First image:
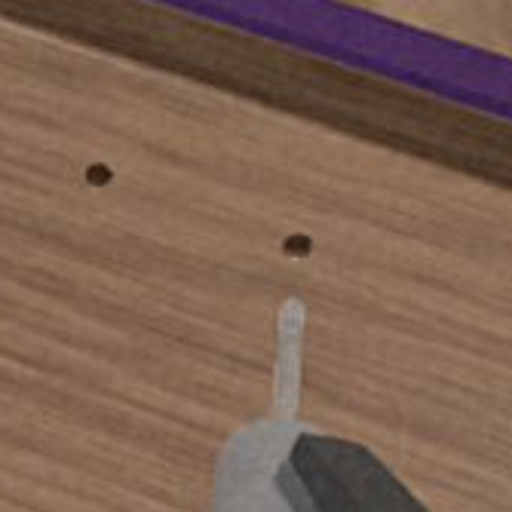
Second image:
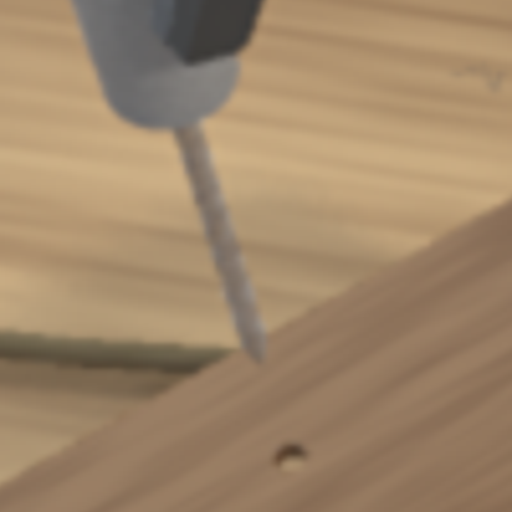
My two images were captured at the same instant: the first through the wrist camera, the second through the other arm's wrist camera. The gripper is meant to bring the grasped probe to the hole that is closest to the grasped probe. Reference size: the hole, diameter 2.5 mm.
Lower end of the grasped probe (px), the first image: x=293, y=298
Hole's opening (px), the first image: x=297, y=246
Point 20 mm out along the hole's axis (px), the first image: x=290, y=326
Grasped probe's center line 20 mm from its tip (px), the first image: x=285, y=388
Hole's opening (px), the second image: x=289, y=457
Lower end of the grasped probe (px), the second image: x=261, y=364
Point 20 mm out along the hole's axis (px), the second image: x=245, y=314
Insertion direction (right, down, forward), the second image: [0.05, 0.53, 0.84]
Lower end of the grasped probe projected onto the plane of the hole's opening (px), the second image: x=290, y=457
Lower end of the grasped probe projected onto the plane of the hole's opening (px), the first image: x=297, y=246

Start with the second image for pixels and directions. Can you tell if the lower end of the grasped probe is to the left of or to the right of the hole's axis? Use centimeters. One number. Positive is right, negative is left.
0.0

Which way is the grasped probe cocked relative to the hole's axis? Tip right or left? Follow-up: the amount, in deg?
0°

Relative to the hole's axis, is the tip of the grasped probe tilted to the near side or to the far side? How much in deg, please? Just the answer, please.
0°
